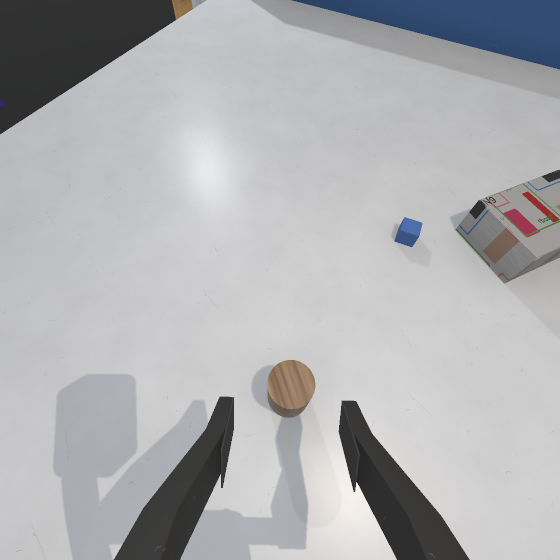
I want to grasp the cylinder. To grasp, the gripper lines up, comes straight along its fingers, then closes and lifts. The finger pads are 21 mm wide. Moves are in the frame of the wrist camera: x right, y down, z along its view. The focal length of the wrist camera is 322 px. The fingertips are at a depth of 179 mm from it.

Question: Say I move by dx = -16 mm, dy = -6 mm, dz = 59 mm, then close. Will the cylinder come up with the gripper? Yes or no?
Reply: No
